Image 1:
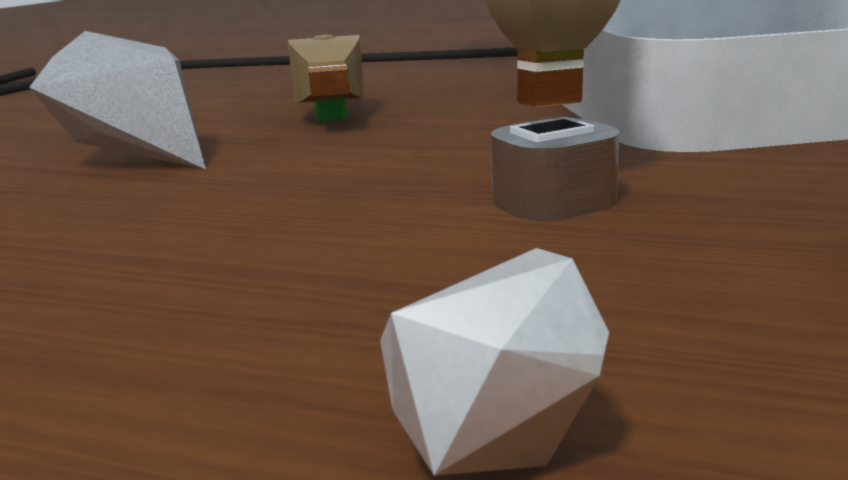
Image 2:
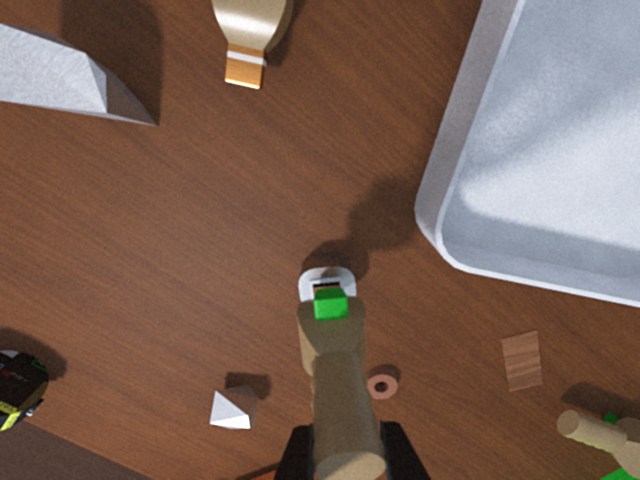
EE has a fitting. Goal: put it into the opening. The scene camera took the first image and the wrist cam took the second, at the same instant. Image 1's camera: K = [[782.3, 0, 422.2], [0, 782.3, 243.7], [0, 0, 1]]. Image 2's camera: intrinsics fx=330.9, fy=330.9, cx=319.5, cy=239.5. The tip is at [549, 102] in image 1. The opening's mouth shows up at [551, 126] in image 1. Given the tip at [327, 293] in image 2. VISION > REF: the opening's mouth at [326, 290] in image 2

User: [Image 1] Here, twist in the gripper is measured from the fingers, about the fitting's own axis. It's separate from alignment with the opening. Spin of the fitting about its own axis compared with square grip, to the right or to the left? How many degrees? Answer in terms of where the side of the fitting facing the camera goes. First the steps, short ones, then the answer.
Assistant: Across its tip, its midline runs from [527, 105] to [570, 100]
Square in the fingers, that would run from [527, 105] to [570, 100]
So it's rolled about 0°
So: 0°
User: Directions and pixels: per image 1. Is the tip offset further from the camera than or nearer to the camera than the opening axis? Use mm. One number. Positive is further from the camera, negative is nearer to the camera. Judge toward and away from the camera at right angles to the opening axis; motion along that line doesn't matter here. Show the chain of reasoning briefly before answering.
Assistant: Image 1: tip at [549, 102], opening at [551, 126]
Image 2: tip at [327, 293], opening at [326, 290]
Let g be the gap along the axis, d the offset away from image 1's camera, and s the offset to the right in image 1
s ≈ -0.6 mm
In image 1 it looks 5.8 mm out along the axis: 0.97 g + 0.23 d = 5.8
In image 2 it looks 1.5 mm out along the axis: 0.51 g - 0.73 d + 0.45 s = 1.5
Solving: g = 5.6 mm, d = 1.5 mm
So: 1.5
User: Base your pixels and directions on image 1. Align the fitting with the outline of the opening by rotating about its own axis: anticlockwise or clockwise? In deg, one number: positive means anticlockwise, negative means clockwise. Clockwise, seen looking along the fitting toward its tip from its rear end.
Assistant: 2
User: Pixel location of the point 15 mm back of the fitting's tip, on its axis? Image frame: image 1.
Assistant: [550, 41]
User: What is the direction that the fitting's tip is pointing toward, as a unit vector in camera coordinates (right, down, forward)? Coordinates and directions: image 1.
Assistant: [0.03, 0.94, 0.33]
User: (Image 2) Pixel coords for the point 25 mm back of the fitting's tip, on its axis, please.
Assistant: [331, 322]
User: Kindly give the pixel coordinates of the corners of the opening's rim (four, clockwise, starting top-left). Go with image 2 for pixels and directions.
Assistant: [312, 283], [339, 281], [341, 297], [314, 299]
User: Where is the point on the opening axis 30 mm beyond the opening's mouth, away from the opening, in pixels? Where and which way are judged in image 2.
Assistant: [328, 326]
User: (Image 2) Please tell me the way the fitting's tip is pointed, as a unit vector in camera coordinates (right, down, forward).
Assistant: [-0.04, -0.34, 0.94]
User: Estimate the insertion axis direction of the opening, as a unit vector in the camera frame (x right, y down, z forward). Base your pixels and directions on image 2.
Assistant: [-0.01, -0.37, 0.93]
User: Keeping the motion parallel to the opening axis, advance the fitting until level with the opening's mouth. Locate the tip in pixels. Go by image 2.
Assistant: [327, 288]
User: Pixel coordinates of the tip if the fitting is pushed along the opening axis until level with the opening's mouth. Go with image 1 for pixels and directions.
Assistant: [549, 124]
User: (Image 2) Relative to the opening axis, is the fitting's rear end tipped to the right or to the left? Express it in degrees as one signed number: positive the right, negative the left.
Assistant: 2
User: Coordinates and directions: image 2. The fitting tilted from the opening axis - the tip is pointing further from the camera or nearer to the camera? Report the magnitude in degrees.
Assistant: 2° further
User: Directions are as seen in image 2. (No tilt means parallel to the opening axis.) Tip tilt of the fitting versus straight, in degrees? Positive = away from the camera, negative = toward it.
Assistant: +2°
